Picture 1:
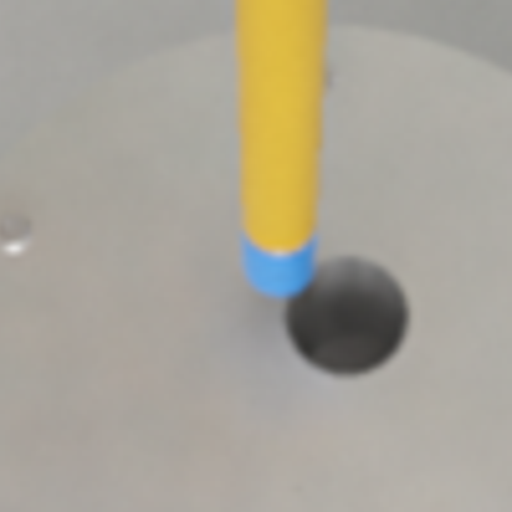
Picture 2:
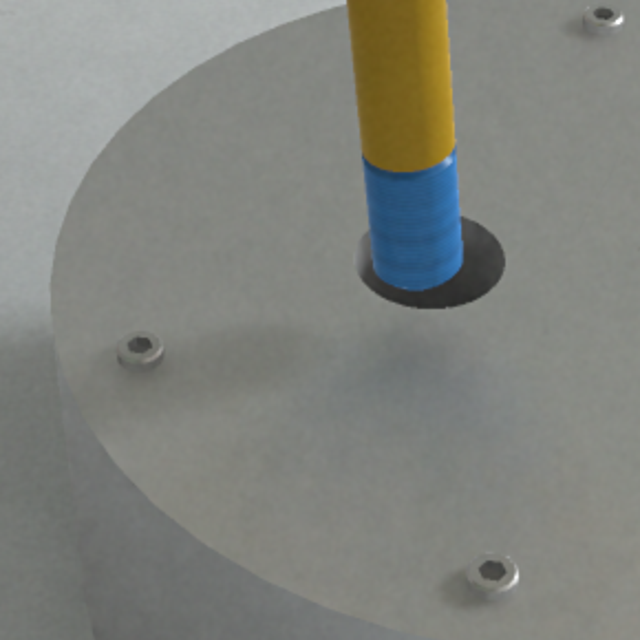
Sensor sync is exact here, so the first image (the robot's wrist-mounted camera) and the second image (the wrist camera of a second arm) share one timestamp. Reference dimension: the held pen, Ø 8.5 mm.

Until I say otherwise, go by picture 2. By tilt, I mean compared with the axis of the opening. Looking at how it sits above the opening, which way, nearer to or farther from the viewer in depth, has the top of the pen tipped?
Away from the viewer

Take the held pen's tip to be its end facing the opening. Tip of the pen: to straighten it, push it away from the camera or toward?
Away

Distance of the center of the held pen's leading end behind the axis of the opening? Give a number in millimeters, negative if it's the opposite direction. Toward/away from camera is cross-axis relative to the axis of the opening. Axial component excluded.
-8.9

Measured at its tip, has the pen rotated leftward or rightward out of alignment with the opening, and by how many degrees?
Rightward, 5°

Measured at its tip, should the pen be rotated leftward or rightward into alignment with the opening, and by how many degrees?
Leftward, 5°

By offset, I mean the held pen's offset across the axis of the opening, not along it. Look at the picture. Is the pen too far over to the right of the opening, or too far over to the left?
left
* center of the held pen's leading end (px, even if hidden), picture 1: [279, 265]
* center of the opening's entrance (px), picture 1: [346, 315]
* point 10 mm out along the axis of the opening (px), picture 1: [344, 292]
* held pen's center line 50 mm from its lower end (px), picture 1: [281, 79]
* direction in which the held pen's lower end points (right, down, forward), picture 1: [-0.01, 0.43, 0.90]
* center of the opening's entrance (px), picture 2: [429, 258]
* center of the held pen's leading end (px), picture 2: [418, 268]
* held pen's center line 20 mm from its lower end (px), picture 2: [403, 92]
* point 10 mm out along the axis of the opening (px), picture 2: [432, 179]
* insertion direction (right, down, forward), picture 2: [0.01, 0.71, 0.71]
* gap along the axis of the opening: 6.4 mm
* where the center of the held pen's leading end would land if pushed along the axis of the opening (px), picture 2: [416, 318]
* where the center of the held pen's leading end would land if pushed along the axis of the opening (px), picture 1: [282, 280]
